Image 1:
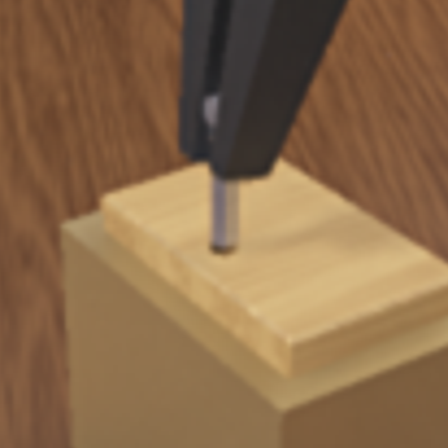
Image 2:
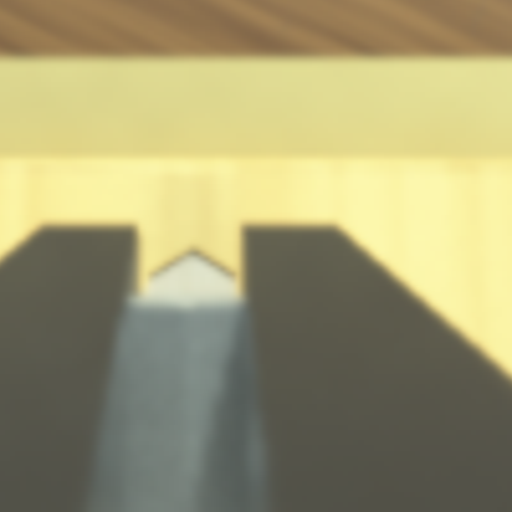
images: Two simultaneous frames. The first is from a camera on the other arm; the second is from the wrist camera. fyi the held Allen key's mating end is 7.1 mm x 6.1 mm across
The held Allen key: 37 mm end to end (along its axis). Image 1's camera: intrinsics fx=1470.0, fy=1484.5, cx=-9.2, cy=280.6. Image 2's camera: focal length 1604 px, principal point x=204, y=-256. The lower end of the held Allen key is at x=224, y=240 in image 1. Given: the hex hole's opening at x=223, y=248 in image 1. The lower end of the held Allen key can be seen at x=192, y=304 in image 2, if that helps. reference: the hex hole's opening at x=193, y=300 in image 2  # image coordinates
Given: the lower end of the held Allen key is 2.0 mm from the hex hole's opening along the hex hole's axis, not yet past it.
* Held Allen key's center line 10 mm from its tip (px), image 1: x=224, y=203
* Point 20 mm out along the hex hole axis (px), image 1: x=224, y=172
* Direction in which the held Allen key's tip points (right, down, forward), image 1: [0.07, 0.85, 0.53]
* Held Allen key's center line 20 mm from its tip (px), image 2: x=189, y=338
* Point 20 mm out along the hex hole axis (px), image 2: x=190, y=332
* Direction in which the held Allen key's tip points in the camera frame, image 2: [0.00, 0.24, 0.97]
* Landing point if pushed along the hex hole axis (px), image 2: x=192, y=301
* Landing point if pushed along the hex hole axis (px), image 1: x=223, y=248
